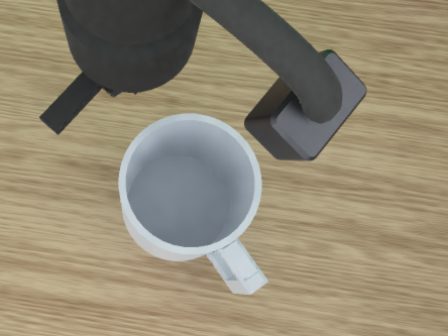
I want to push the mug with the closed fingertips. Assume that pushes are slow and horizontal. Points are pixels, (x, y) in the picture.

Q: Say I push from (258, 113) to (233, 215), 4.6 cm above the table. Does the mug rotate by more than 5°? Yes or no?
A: Yes
